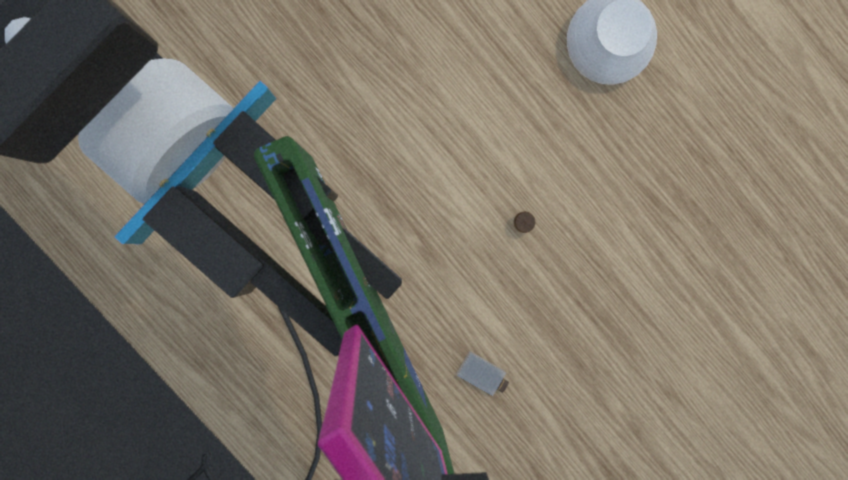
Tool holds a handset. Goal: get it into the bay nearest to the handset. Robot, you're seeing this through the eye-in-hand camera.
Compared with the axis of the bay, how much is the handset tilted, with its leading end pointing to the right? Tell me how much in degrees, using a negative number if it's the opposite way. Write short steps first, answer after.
Leading end at (393, 393)
50 mm back along its center line: (398, 449)
If it were straight, that would be at (394, 441)
The difference has a component of 4.2 px to the right
At about 2.97 px/mm, that's 4.2 / 2.97 = 1.4 mm
Its rear end leans asin(1.4 / 50) = 2° that way, so its leading end points to the left
=> -2
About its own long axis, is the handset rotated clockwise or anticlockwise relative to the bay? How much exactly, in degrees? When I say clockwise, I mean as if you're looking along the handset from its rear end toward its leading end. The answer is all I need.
7° anticlockwise
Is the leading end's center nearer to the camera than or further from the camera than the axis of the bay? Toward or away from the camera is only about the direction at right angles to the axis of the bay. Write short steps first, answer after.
Leading end at (393, 393), bay at (386, 385)
Gap along the axis ≈ 9.2 mm
Pushed straight in, it lands at (393, 386)
Its miss has a component of 1.5 px further from the camera
Scale that way ≈ 2.18 px/mm
Offset = 1.5 / 2.18 = 0.7 mm
=> Further
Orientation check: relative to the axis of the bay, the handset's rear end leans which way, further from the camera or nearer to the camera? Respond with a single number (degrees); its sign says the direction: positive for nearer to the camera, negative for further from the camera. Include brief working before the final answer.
If it were straight, the handset would be seen about 18° from end-on
It's seen about 22° from end-on
Its rear end leans 22 - 18 = 4° further from the camera, so its leading end points nearer to the camera
=> -4
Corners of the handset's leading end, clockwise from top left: (346, 333), (356, 326), (439, 450), (429, 457)
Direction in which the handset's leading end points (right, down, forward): [-0.10, -0.08, 0.99]
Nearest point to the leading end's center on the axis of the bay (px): (386, 391)
